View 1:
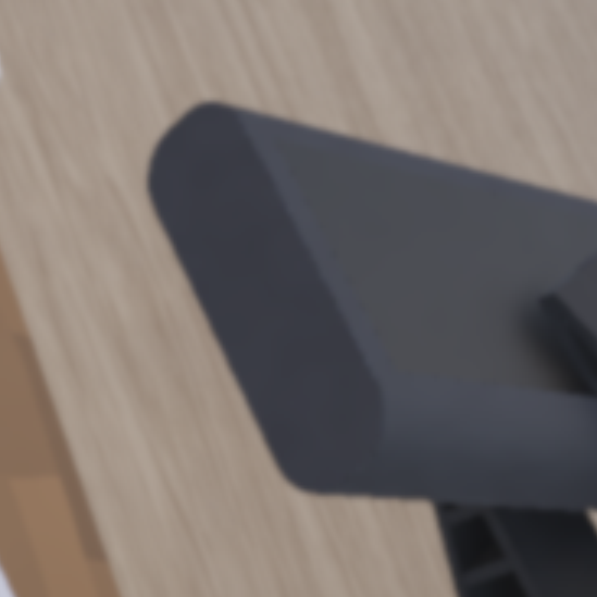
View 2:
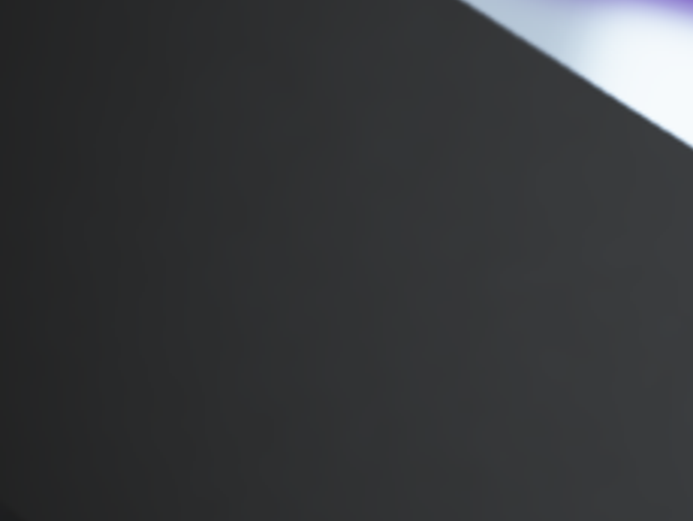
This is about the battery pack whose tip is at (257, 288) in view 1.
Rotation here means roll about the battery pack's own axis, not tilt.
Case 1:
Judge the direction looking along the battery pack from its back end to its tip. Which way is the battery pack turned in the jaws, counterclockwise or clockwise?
clockwise
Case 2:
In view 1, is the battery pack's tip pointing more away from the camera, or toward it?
toward
